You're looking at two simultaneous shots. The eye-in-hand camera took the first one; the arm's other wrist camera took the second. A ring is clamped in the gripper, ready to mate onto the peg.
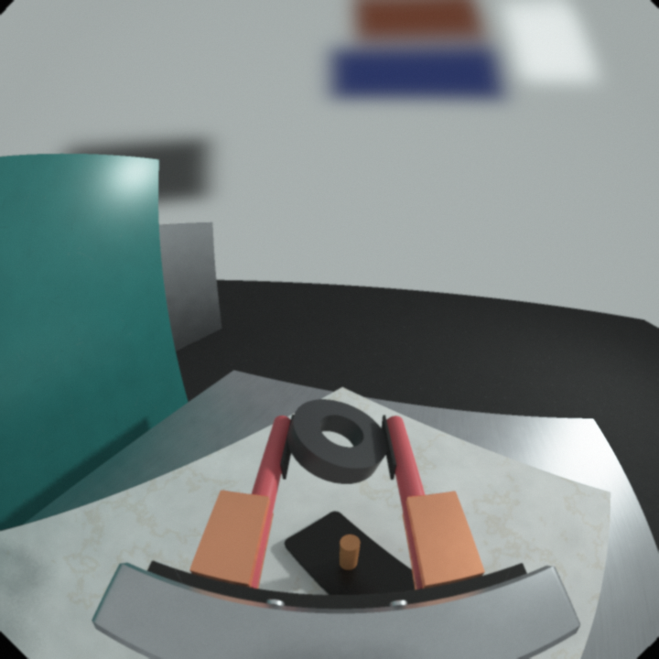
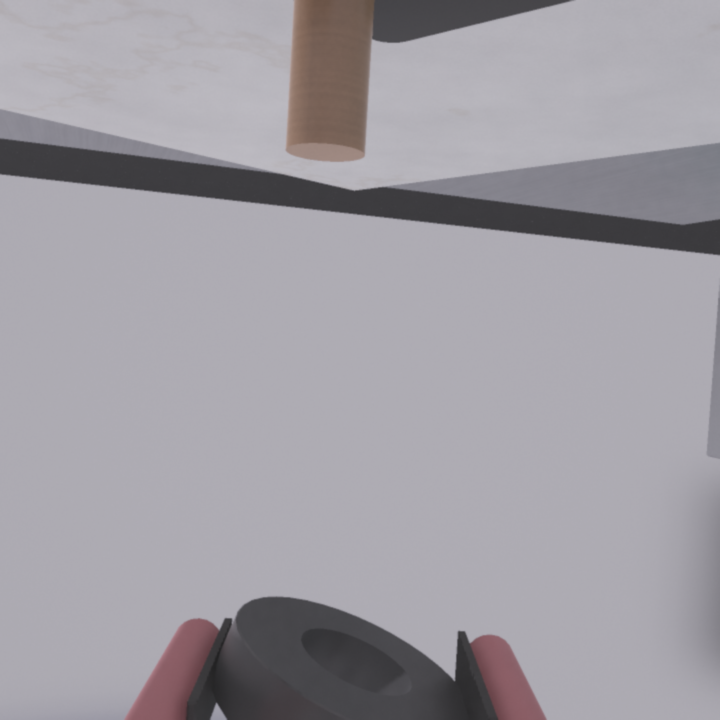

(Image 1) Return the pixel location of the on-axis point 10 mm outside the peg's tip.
(350, 536)

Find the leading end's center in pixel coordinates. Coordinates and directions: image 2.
(356, 660)

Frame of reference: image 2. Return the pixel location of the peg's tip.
(325, 153)

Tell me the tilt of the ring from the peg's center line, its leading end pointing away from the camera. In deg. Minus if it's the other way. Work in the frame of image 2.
0

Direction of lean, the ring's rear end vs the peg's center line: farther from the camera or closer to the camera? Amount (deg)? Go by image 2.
0°

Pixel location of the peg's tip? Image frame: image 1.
(350, 542)

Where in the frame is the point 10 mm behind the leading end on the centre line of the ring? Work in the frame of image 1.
(340, 433)

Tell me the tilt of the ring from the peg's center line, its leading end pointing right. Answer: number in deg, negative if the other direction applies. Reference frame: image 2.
20

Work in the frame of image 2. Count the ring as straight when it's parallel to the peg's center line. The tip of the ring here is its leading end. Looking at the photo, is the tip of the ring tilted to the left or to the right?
To the right.

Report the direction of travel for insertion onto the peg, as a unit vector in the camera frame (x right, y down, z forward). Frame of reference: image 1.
[0.01, 0.95, 0.31]

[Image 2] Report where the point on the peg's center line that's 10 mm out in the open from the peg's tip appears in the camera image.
(322, 208)

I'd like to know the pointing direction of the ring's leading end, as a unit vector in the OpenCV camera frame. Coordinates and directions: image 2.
[0.39, -0.92, -0.02]

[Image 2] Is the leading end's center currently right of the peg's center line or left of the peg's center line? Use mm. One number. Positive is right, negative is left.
11.3

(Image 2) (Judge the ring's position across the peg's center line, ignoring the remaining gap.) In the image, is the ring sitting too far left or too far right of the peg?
Right

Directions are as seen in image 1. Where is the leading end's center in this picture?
(333, 446)

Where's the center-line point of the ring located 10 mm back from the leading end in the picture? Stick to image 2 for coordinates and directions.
(336, 707)

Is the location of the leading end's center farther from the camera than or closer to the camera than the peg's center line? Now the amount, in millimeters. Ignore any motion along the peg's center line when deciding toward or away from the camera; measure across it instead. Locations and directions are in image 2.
7.3 mm farther

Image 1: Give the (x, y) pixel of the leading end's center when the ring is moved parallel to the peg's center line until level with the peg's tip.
(334, 534)

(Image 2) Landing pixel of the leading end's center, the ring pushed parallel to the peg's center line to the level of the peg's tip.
(386, 165)
